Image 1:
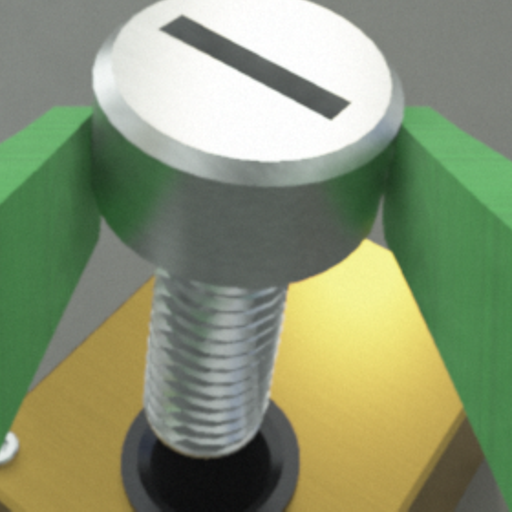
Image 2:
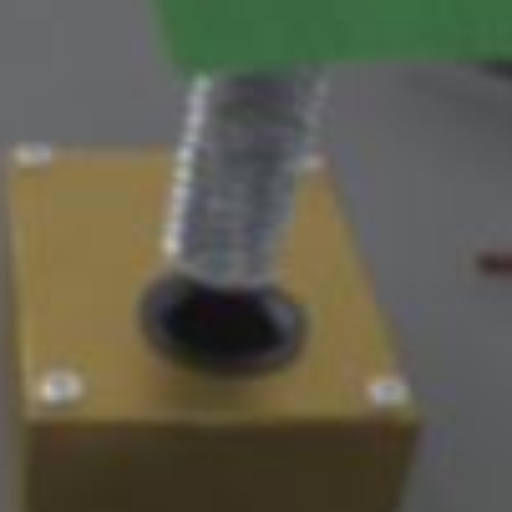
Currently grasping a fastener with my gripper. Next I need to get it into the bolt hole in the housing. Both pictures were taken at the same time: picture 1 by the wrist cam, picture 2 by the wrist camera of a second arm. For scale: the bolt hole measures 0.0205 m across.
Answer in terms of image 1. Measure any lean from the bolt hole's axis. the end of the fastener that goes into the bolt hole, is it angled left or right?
left
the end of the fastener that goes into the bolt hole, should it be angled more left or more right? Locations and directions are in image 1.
right
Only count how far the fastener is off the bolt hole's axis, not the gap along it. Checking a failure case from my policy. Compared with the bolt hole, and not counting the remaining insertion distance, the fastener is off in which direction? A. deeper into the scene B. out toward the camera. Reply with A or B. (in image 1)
A
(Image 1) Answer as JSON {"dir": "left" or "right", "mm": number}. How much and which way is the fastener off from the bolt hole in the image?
{"dir": "left", "mm": 0.8}
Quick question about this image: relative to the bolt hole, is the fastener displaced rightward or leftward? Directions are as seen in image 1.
It's displaced leftward.
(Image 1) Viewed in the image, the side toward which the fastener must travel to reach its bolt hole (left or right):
Right
